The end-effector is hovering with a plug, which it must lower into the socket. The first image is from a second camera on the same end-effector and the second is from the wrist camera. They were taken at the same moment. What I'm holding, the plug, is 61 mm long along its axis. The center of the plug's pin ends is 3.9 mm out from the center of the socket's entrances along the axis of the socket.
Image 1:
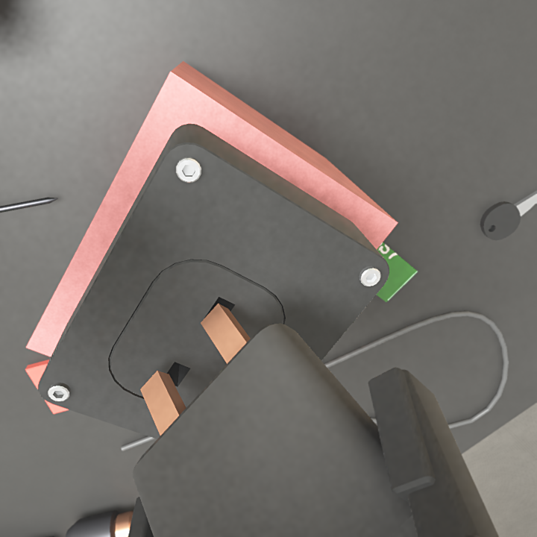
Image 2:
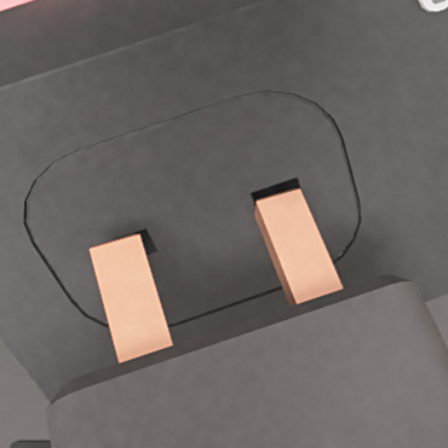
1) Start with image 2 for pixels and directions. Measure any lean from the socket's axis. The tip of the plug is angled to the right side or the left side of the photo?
It is angled to the left side.
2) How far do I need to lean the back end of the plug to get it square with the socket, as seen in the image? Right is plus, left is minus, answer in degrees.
-8°
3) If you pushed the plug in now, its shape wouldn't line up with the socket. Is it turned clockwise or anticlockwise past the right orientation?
It's turned clockwise past it.
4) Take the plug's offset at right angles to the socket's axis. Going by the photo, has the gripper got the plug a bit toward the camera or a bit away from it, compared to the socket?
A bit toward the camera, 3.6 mm.
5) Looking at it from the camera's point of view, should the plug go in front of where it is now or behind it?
behind
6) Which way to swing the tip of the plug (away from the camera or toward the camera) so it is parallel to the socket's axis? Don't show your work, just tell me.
Away
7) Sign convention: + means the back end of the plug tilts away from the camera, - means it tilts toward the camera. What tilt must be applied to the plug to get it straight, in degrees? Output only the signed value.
-24
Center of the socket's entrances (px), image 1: [197, 343]
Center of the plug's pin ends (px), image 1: [183, 347]
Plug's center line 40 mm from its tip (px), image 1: [268, 495]
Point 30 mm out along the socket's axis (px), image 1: [196, 438]
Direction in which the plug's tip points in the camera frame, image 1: [-0.51, -0.55, 0.66]
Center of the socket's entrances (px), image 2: [203, 222]
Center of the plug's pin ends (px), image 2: [198, 221]
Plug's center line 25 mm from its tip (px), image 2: [261, 402]
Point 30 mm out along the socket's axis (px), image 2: [235, 398]
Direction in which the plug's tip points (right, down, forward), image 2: [-0.36, -0.81, 0.46]
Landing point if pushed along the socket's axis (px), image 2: [195, 203]
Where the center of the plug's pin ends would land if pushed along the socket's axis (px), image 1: [184, 338]
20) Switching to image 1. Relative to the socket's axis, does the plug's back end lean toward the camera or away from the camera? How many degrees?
Away, 9°
